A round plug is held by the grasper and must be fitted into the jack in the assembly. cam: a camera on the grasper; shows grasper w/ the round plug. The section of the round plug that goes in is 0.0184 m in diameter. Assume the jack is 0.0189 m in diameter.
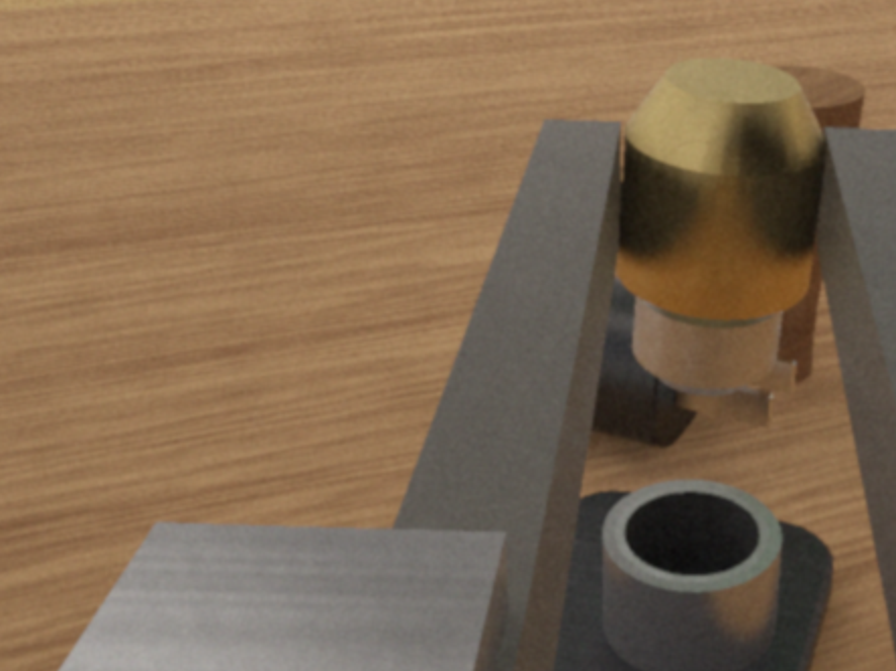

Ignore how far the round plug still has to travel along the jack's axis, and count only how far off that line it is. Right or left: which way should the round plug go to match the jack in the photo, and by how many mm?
Left, 0.6 mm
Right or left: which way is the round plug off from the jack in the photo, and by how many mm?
Right, 0.6 mm
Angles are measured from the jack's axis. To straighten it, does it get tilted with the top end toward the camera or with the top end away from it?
Top away
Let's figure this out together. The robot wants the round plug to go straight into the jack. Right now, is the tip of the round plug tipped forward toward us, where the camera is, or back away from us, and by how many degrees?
Back away from us, 2 degrees.
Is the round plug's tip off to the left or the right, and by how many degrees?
The left, 3°
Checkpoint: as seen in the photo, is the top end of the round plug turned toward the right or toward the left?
right
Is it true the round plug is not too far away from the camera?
Yes
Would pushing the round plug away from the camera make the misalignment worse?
No
